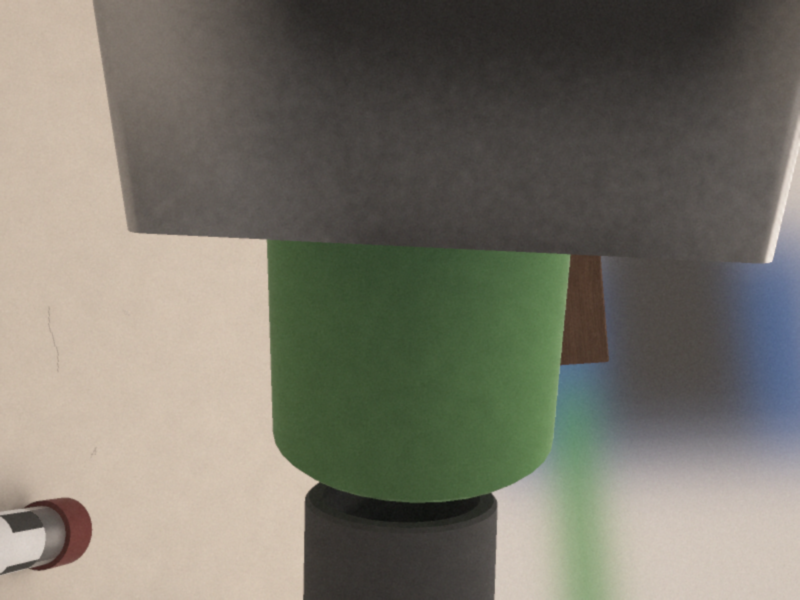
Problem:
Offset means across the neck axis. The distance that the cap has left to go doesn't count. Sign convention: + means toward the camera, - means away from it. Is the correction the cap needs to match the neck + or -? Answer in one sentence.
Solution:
The correction is +.

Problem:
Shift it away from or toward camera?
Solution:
Toward

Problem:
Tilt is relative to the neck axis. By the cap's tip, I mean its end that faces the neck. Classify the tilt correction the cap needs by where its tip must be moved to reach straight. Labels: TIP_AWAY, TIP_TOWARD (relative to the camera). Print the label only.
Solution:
TIP_TOWARD
